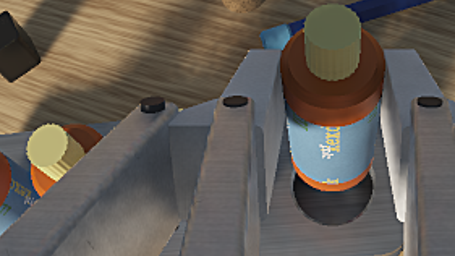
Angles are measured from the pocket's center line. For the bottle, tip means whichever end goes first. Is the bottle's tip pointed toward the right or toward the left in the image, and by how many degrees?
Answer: Toward the left, 3°
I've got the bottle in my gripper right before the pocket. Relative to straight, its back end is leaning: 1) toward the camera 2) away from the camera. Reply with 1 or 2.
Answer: 2
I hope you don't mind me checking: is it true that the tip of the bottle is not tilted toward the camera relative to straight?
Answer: No
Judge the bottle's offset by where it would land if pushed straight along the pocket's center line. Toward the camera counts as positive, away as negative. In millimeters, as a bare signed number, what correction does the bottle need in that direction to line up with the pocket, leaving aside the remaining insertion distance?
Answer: 4.8
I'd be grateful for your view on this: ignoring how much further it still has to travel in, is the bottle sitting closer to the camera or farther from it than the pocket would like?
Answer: farther
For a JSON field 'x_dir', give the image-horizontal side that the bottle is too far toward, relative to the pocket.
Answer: right
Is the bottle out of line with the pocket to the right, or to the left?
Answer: right
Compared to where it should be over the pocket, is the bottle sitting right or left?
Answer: right
